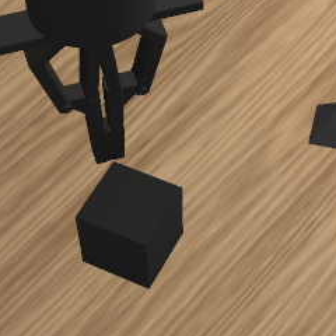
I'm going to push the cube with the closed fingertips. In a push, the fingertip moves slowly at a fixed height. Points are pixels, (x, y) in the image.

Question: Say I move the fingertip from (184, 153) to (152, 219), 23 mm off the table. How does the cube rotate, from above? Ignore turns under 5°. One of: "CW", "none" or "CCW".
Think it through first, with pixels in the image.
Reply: In the image, it goes mostly down.
The center of mass is at (131, 225).
The push's line passes right of the center of mass.
Pushing down, right of the center of mass, turns it clockwise.
Answer: CW
